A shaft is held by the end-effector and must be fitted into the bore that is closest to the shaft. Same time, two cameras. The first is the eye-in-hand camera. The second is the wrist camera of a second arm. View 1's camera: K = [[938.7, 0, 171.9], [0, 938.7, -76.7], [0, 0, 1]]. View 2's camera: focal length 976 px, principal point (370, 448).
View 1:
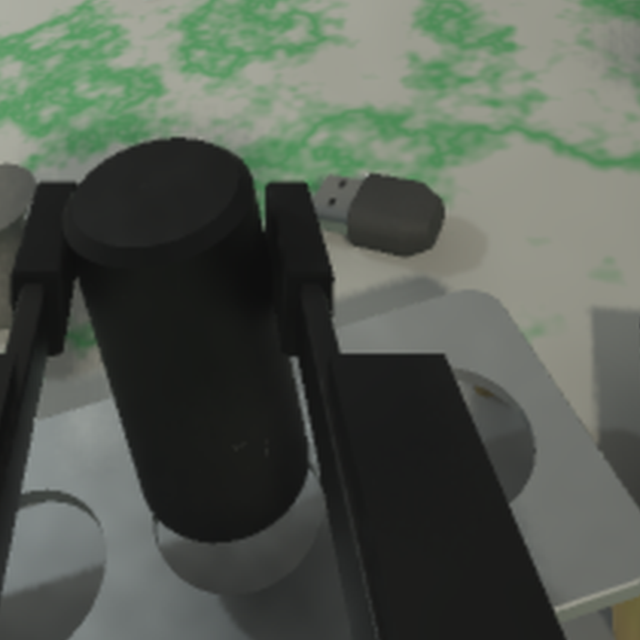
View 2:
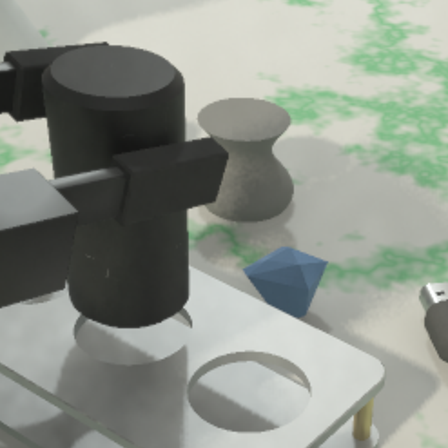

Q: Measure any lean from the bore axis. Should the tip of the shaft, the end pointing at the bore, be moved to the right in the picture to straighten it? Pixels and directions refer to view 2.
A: Yes
